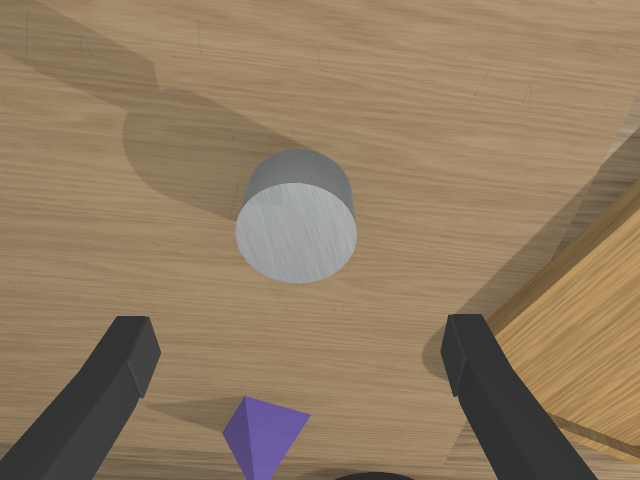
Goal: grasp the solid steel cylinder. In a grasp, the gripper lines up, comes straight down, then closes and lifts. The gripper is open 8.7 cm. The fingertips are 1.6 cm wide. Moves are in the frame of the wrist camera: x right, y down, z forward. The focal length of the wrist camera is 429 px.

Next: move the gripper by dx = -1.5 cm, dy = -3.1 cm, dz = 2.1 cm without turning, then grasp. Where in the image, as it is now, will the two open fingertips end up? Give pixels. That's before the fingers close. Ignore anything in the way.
[136, 234] and [383, 232]

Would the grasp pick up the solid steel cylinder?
No.
